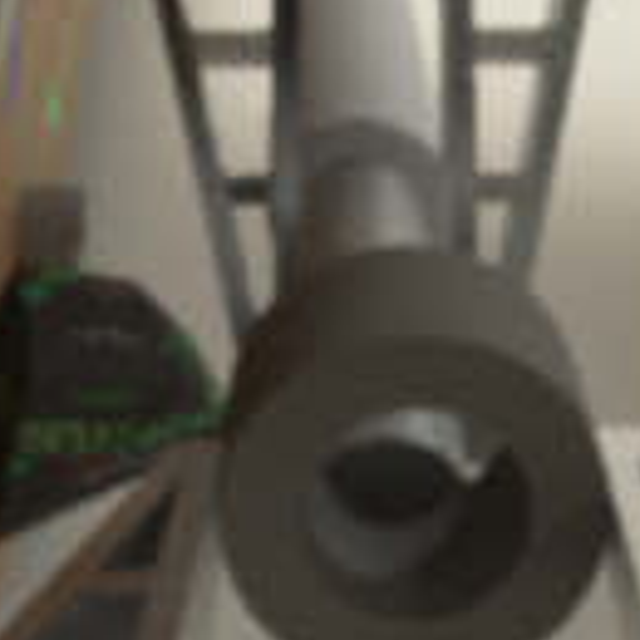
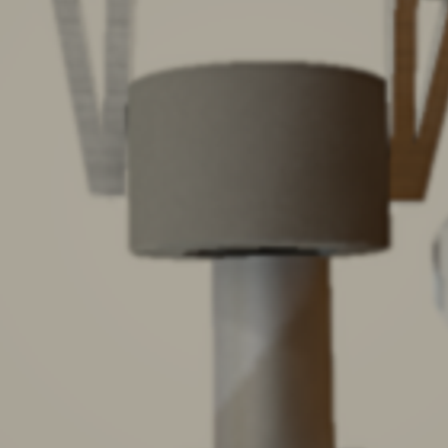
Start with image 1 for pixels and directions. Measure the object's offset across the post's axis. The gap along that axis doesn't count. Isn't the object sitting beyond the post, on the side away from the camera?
No
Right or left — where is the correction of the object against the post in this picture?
Left
